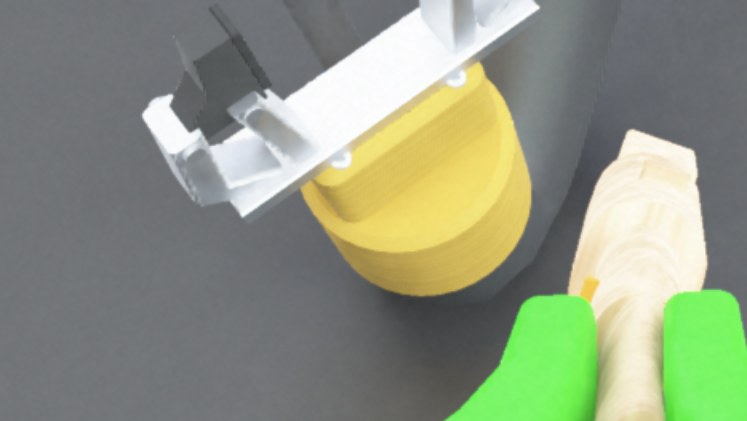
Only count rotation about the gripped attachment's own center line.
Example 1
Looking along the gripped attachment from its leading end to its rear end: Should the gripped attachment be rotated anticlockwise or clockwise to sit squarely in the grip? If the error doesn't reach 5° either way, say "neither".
clockwise
